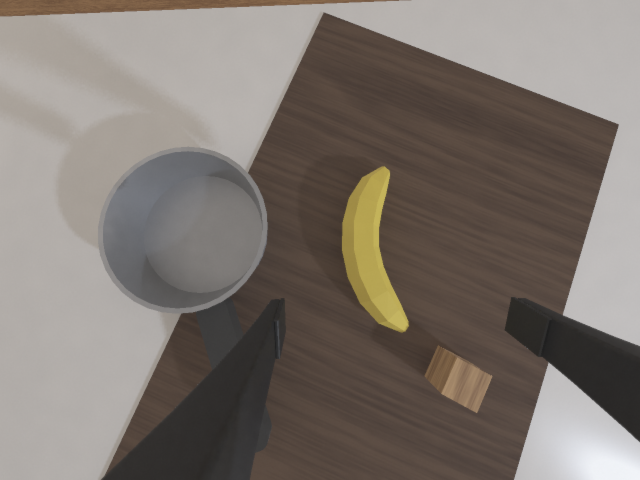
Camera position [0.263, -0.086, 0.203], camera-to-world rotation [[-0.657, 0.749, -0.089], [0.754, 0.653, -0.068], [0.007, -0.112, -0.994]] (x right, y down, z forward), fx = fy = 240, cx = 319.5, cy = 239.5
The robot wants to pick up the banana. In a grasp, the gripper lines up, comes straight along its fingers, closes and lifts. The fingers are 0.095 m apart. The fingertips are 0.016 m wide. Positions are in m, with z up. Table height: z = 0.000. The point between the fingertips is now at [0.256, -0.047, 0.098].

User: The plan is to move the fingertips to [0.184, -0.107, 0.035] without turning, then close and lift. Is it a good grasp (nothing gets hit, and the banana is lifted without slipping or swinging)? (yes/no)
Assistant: no

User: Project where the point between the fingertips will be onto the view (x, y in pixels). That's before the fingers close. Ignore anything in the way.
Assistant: [367, 166]
